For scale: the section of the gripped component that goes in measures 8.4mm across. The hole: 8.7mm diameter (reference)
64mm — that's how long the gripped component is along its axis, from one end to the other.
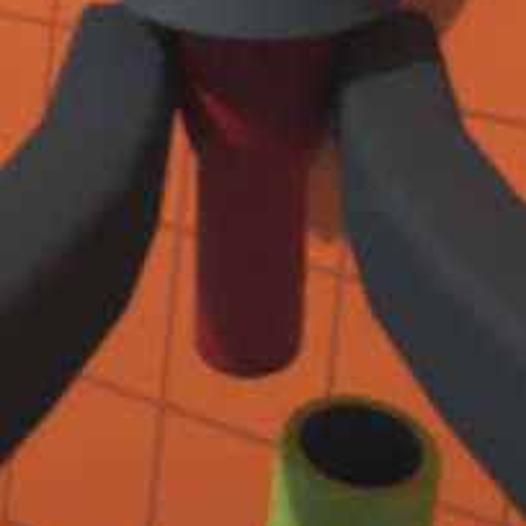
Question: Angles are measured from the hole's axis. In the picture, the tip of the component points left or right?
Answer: right
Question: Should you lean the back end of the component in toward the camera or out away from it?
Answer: away
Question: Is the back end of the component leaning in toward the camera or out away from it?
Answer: toward
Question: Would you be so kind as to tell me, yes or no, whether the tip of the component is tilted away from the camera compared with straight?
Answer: Yes
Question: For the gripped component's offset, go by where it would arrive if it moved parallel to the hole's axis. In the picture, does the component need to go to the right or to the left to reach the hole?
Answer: It needs to go to the right.
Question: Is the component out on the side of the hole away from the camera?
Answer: Yes
